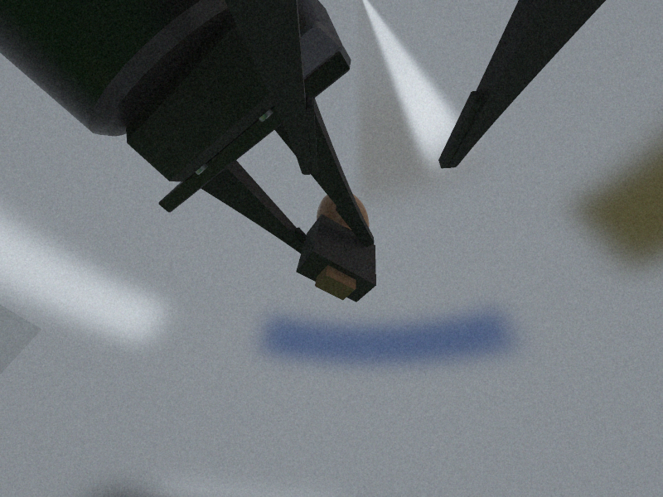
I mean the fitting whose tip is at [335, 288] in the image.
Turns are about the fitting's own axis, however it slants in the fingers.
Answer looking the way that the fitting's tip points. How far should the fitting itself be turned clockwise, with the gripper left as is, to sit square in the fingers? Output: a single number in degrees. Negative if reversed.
-22
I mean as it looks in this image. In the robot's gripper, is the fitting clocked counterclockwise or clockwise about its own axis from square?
counterclockwise
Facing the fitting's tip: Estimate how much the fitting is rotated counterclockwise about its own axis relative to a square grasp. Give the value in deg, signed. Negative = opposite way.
+22
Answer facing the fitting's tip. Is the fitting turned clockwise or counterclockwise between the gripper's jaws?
counterclockwise
